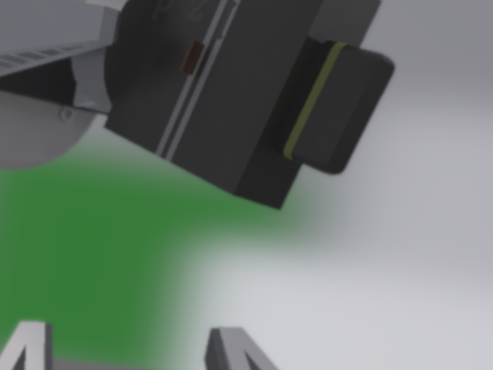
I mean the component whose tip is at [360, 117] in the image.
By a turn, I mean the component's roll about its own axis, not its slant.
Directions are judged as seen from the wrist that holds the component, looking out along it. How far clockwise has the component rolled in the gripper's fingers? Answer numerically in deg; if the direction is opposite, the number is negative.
-5.2
